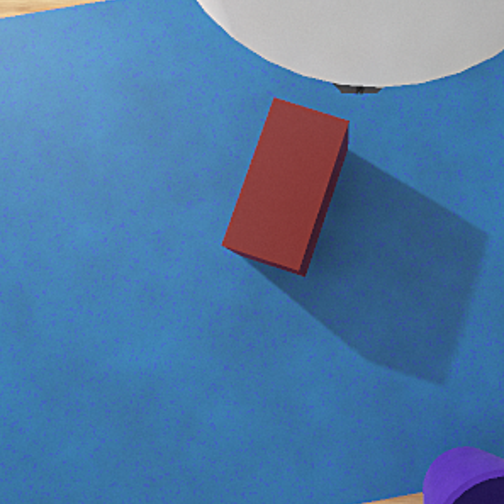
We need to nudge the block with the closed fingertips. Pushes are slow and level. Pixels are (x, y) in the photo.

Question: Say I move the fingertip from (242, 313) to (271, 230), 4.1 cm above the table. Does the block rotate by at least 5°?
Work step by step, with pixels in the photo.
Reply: In the photo, it goes mostly up.
The center of mass is at (290, 192). Projected to the push's height, it's at (287, 184).
The push's line passes through the center of mass.
Pushing up, through the center of mass, slides it with almost no turn.
Answer: No
